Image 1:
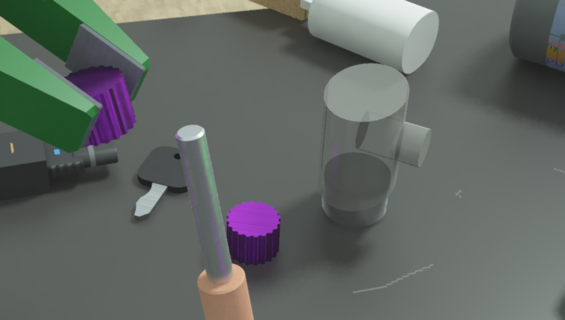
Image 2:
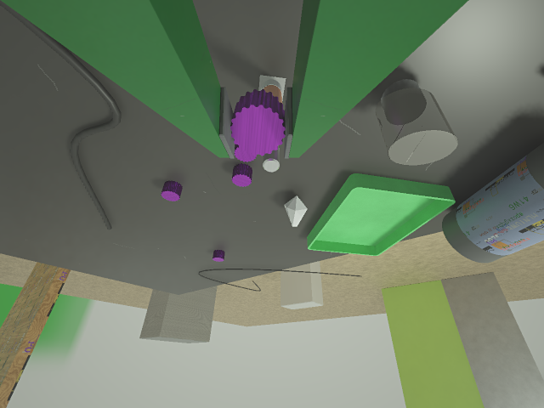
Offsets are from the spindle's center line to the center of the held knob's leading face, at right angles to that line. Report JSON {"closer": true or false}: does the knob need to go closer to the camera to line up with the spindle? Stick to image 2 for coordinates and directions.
{"closer": false}
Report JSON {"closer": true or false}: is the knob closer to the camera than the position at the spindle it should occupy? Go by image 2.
{"closer": true}
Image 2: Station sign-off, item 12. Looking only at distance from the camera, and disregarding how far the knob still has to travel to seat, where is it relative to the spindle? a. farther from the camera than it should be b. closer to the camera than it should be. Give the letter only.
b
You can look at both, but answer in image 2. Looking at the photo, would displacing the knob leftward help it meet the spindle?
No
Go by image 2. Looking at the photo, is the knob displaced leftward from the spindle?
Yes
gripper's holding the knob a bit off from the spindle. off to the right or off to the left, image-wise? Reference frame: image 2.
to the left
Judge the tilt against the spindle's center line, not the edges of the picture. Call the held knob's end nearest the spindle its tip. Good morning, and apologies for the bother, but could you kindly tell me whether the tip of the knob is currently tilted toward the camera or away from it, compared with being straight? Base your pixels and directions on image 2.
Away
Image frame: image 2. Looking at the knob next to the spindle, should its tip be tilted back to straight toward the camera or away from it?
Its tip should be tilted back toward the camera.
